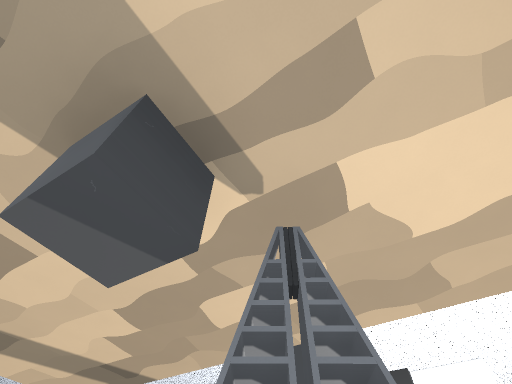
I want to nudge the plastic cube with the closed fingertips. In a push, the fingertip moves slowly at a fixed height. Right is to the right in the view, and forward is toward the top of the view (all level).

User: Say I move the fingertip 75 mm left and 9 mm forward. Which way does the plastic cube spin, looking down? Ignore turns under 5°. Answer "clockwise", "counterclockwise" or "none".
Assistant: clockwise
